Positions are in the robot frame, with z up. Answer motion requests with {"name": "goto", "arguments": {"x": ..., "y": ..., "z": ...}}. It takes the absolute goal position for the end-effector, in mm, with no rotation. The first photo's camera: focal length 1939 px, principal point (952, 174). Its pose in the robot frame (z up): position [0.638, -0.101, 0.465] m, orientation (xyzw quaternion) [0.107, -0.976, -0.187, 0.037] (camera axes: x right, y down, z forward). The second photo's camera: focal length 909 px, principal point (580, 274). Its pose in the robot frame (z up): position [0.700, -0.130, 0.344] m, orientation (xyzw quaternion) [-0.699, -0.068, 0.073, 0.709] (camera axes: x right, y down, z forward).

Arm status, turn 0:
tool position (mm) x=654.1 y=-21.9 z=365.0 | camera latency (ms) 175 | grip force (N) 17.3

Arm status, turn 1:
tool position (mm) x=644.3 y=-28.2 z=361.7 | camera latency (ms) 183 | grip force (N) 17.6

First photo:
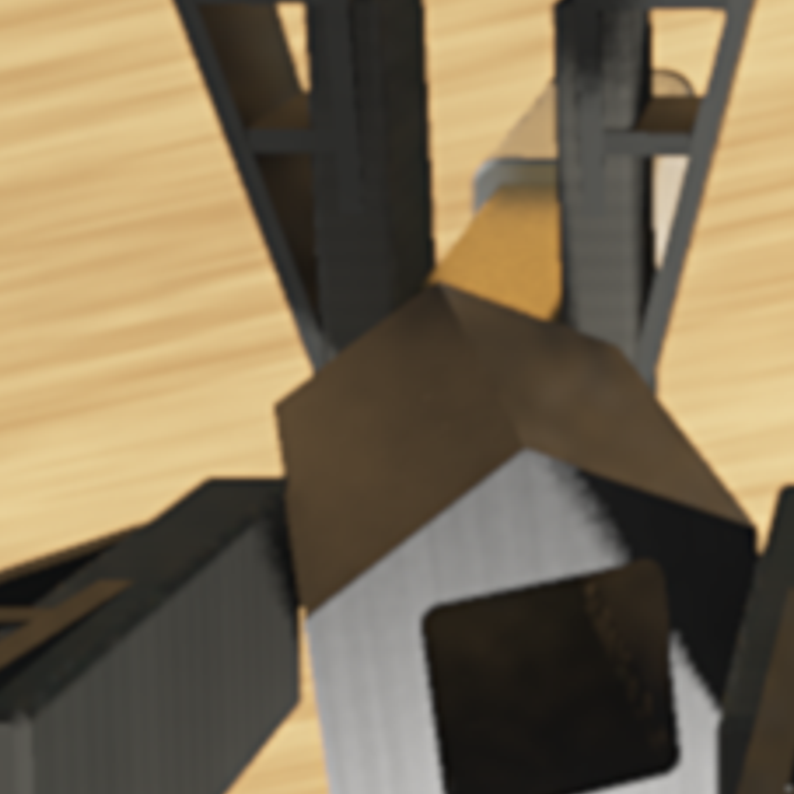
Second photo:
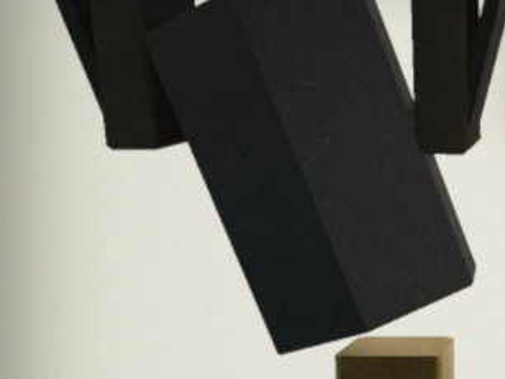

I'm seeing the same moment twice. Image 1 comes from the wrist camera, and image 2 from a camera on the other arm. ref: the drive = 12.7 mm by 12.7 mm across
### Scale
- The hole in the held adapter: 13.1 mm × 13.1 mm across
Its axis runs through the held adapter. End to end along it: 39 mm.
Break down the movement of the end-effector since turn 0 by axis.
x=-9.8 y=-6.3 z=-3.3

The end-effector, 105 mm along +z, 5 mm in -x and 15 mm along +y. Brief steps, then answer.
Now at x=644.3 y=-28.2 z=361.7
Move by x=-5.0 y=15.0 z=105.0
x: 644.3 - 5.0 = 639.3
y: -28.2 + 15.0 = -13.2
z: 361.7 + 105.0 = 466.7
Final answer: {"name": "goto", "arguments": {"x": 639.3, "y": -13.2, "z": 466.7}}

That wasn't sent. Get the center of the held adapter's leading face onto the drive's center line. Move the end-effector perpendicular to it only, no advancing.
{"name": "goto", "arguments": {"x": 646.0, "y": -28.3, "z": 361.6}}
